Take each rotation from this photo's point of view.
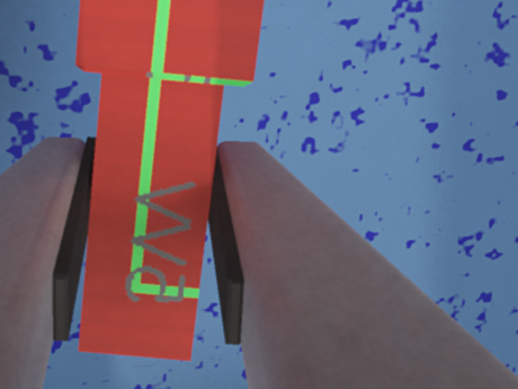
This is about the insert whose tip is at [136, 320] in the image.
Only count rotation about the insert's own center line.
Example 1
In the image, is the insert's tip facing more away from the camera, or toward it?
away

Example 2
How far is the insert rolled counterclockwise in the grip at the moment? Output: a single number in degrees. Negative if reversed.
0
